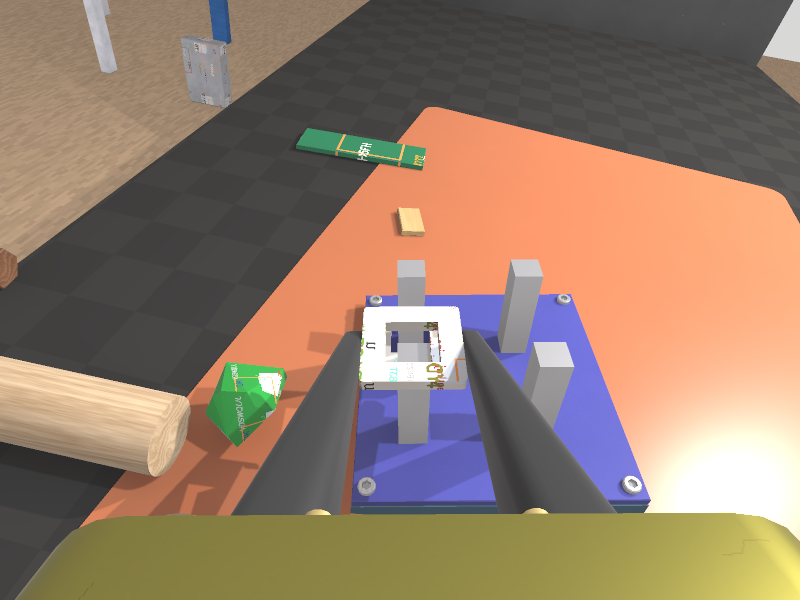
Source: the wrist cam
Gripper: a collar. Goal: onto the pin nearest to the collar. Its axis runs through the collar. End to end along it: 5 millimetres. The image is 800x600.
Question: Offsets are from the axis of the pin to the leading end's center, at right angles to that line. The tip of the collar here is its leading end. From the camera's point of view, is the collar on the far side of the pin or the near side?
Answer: The far side

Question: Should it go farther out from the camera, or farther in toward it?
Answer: Farther in toward the camera, 2 mm.

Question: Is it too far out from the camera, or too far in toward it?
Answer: Too far out from the camera, 2 mm.

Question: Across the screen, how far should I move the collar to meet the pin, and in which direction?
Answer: 1 mm to the right

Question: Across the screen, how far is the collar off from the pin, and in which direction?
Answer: 1 mm to the left
